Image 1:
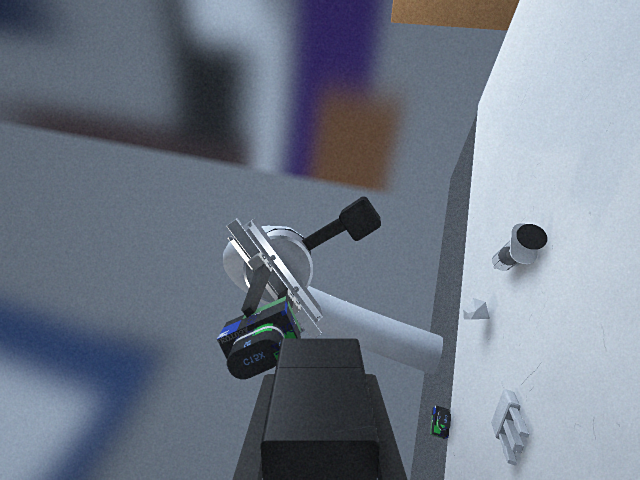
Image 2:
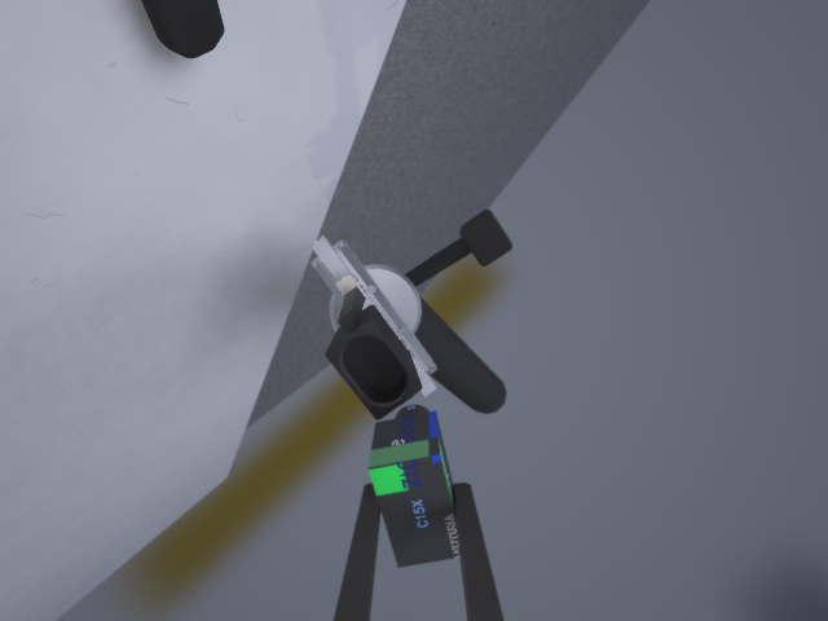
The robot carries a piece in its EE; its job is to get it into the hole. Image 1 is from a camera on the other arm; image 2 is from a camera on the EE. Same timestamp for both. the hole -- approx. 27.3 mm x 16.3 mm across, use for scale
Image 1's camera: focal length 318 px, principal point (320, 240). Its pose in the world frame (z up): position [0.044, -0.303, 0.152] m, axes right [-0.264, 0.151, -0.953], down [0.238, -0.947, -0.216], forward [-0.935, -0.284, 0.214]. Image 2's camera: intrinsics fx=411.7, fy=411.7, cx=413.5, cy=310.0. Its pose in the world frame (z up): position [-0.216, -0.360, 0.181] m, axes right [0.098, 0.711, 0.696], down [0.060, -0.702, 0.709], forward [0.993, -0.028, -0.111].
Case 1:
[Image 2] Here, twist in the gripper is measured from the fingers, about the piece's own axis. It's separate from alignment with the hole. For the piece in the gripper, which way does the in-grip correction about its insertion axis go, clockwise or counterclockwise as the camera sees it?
clockwise

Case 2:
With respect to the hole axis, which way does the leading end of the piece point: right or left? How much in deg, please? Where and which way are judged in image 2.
6° right

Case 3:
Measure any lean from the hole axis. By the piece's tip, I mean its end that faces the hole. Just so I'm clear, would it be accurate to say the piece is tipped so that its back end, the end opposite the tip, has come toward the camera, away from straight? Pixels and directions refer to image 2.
No

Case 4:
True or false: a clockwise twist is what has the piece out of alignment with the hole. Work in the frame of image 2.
True

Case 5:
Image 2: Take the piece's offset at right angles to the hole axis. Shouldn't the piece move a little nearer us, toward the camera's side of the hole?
Yes

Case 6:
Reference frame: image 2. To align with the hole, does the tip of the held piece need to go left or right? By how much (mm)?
12 mm left

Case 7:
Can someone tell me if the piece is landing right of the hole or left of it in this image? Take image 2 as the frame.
It's landing right of it.
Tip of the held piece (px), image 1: (254, 359)
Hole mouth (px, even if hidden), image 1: (319, 360)
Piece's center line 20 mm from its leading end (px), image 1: (260, 339)
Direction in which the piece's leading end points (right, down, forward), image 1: [0.08, 0.12, -0.99]
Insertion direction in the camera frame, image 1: [0.00, 0.29, -0.96]
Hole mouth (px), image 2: (374, 370)
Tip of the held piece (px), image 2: (417, 433)
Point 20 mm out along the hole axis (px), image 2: (374, 388)
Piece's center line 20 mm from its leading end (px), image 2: (417, 469)
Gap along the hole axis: 2 mm
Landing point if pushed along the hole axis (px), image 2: (416, 430)
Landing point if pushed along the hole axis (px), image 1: (253, 362)
